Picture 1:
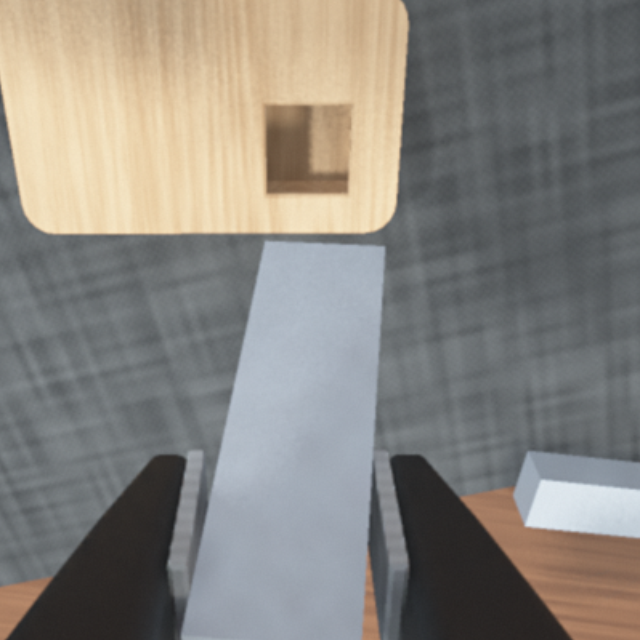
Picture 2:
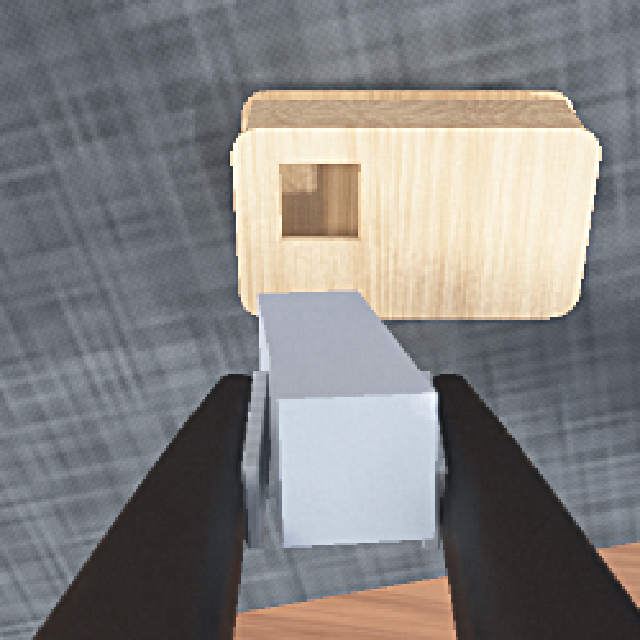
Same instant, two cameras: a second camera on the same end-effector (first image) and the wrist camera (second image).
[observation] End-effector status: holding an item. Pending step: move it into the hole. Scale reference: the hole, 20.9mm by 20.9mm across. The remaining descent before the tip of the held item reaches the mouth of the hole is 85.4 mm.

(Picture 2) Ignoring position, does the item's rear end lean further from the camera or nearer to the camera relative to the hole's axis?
nearer
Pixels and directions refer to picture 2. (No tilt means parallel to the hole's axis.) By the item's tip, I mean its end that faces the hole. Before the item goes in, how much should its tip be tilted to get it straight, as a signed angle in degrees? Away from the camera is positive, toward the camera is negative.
-16.3°
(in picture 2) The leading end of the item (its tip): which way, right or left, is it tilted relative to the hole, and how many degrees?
Left, 5.4°
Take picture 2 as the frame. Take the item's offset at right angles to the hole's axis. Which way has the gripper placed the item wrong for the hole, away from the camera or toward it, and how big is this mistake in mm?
Toward the camera, 4.7 mm.
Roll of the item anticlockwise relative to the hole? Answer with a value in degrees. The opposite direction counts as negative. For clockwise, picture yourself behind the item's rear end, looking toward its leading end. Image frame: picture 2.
0.0
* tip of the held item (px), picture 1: (323, 293)
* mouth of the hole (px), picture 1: (307, 151)
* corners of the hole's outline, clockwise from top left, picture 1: (264, 105), (352, 104), (348, 194), (266, 195)
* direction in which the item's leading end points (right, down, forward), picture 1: [0.11, -0.77, 0.63]
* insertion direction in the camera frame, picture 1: [0.00, -0.57, 0.82]
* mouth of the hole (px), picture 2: (319, 202)
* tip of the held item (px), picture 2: (308, 341)
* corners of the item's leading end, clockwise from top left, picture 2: (257, 293), (357, 290), (358, 387), (260, 391)
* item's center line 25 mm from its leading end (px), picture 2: (321, 373)
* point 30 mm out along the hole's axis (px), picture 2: (317, 248)
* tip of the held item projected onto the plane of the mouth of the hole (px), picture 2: (315, 185)
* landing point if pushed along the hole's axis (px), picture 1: (311, 171)
